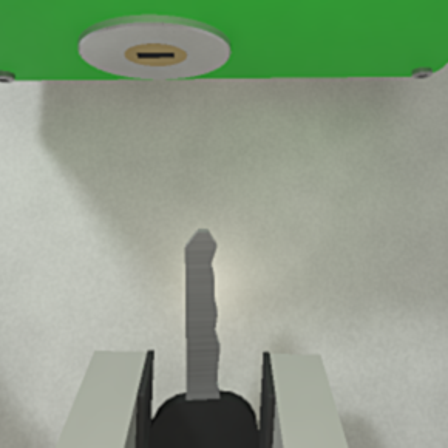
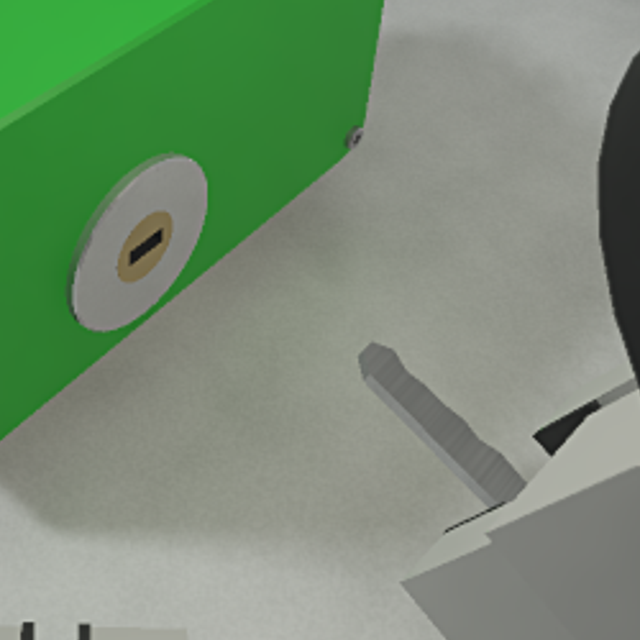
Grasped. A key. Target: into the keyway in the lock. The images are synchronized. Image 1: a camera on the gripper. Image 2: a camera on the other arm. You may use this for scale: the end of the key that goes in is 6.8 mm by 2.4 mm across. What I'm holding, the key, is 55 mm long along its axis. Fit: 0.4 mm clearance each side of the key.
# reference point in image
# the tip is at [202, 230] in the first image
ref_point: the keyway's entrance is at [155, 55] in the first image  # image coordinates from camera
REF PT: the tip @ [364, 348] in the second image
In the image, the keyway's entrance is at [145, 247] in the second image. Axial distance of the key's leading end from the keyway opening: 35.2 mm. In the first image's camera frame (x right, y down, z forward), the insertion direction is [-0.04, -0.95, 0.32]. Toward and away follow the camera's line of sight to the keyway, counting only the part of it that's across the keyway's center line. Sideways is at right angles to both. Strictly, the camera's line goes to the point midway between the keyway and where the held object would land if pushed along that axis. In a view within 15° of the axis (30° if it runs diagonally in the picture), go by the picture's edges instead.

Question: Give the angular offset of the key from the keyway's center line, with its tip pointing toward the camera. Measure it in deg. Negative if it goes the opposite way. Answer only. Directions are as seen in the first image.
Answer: 21.5

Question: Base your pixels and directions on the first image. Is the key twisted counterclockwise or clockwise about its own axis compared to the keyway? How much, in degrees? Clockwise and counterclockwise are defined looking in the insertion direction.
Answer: 0.0°

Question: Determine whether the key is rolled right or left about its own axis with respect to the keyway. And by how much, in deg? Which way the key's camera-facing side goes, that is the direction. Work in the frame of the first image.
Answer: 0.0°

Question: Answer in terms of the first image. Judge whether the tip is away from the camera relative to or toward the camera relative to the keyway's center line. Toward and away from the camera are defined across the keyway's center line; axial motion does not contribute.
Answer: Away

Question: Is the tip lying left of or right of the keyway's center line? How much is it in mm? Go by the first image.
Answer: Right, 9.4 mm

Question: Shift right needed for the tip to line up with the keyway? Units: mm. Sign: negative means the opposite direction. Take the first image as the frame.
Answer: -9.4

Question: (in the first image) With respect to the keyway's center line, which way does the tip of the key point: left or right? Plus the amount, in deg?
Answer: Left, 0.9°
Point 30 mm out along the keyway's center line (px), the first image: [153, 202]
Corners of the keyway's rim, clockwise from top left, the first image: [136, 52], [174, 52], [174, 57], [138, 58]
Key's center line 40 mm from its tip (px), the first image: [204, 429]
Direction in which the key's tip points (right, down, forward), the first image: [0.00, -1.00, -0.05]
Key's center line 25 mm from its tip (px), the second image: [494, 479]
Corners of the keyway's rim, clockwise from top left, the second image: [128, 252], [161, 227], [161, 241], [128, 267]
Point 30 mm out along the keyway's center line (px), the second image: [300, 349]
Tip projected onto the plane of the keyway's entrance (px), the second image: [183, 234]
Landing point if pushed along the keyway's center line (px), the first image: [201, 61]

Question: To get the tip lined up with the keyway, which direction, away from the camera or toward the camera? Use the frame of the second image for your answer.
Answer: Toward

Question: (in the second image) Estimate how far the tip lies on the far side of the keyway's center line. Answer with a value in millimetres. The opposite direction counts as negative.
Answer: 8.6

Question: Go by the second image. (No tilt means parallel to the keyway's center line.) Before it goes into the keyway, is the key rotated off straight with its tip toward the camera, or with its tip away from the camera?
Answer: It's rotated with its tip toward the camera.
